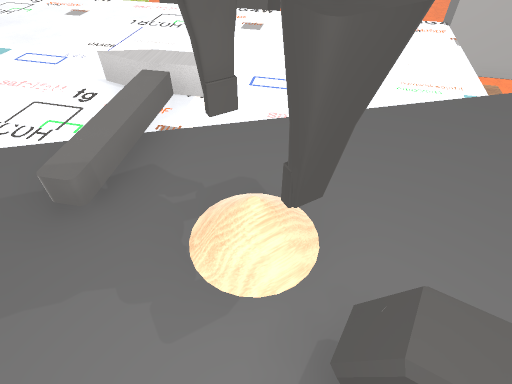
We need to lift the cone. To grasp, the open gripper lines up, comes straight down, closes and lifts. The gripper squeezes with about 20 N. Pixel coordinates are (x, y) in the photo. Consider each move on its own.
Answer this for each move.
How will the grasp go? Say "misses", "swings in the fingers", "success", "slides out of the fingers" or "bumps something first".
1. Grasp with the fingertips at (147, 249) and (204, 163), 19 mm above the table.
misses
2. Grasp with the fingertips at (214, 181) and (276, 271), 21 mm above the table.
slides out of the fingers
